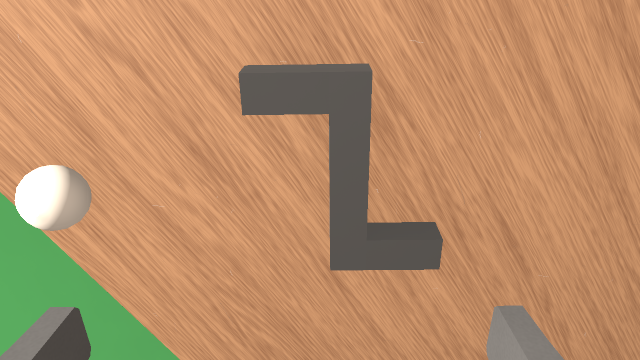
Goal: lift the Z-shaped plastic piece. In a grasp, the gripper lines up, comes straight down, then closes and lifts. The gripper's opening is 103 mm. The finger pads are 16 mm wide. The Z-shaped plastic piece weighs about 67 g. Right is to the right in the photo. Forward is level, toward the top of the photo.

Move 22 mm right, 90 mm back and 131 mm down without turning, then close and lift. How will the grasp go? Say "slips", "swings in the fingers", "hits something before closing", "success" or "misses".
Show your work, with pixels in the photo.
Open fingertips: (259, 282) and (428, 281)
Their height above the table: 8 mm
Way in: clear.
Between the pads: nothing. They close 9 mm to the side of it.
Answer: misses
